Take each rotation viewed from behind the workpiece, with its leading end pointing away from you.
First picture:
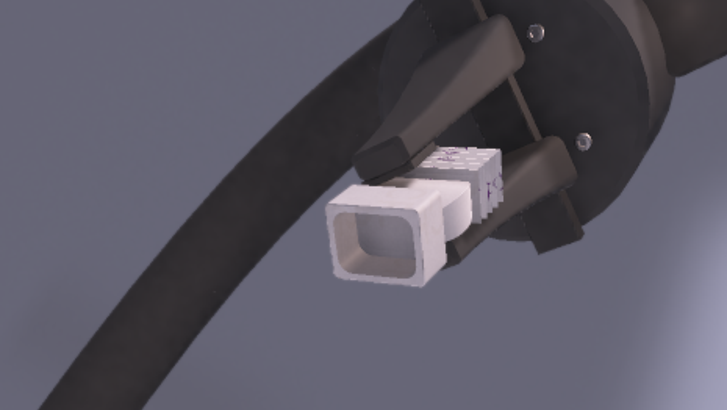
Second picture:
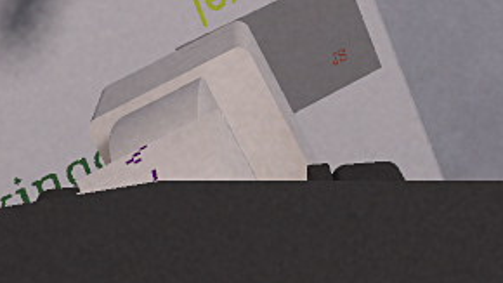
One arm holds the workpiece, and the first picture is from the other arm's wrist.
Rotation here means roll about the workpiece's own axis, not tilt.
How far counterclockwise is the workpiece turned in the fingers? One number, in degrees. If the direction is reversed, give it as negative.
23
